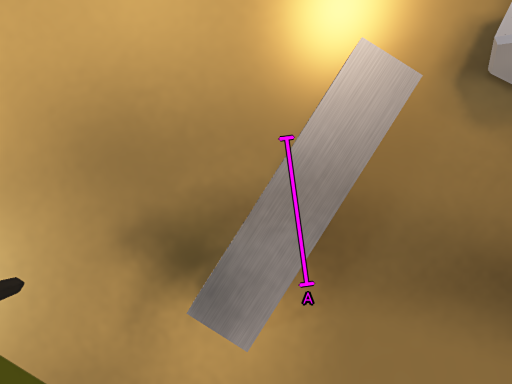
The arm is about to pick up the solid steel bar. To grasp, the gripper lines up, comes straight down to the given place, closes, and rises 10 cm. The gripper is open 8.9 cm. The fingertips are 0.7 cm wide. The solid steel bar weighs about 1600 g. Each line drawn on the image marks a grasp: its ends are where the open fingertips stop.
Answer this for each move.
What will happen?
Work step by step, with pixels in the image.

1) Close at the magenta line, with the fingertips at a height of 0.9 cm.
Open fingertips: [286, 138] and [306, 284]
Way in: clear.
The fingers overlap it by 2.0 cm from their tips.
They meet a corner or a slope.
That's too steep for friction to hold.
Answer: It slips out of the fingers as they lift.
